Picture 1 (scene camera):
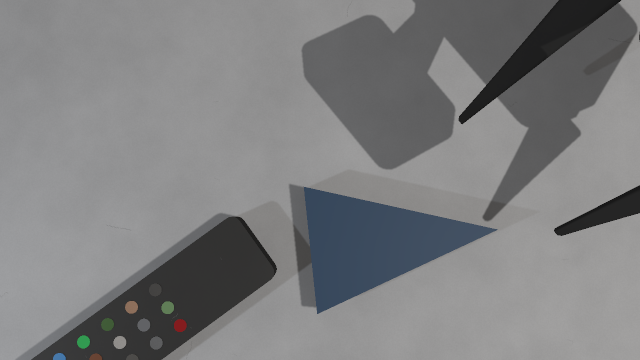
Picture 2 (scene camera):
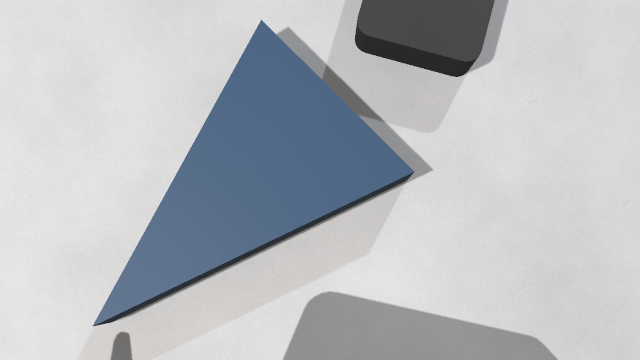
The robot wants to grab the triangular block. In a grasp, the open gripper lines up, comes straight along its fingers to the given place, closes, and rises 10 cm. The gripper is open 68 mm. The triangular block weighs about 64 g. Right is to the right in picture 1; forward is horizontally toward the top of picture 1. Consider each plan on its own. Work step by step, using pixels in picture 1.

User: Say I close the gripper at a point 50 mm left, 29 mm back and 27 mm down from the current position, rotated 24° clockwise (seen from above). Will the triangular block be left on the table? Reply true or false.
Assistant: Open fingertips: (380, 173) and (416, 294)
Their height above the table: 24 mm
Way in: clear.
Between the pads: nothing. They close 5 mm to the side of it.
Answer: true

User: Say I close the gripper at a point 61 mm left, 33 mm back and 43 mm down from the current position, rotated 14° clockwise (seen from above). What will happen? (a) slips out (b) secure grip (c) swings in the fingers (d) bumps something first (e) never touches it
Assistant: Open fingertips: (349, 185) and (400, 292)
Their height above the table: 8 mm
Way in: clear.
The fingers overlap it by 18 mm from their tips.
Width at the pads: 47 mm
Once gripped, the pads press on it about 20° from head-on.
Weight: about 64 g
Center of mass: (371, 242)
The pads can hold that.
Answer: b

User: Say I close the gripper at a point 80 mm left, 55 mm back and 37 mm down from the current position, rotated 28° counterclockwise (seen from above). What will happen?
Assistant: Open fingertips: (287, 256) and (400, 303)
Their height above the table: 14 mm
Way in: clear.
The fingers overlap it by 9 mm from their tips.
They meet a corner or a slope.
That's too steep for friction to hold.
Answer: It slips out of the fingers as they lift.

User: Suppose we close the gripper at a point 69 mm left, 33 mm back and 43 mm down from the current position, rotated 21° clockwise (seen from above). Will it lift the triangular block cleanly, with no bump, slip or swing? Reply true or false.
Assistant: Open fingertips: (341, 183) and (380, 296)
Their height above the table: 9 mm
Way in: clear.
The fingers overlap it by 17 mm from their tips.
Width at the pads: 52 mm
Once gripped, the pads press on it about 20° from head-on.
Weight: about 64 g
Center of mass: (371, 242)
The pads can hold that.
Answer: true

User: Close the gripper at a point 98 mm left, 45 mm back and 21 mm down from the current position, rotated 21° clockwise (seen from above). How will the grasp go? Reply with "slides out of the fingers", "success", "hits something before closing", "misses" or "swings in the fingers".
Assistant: Open fingertips: (288, 202) and (331, 325)
Their height above the table: 30 mm
Way in: clear.
Between the pads: nothing. They close 13 mm to the side of it.
Answer: misses
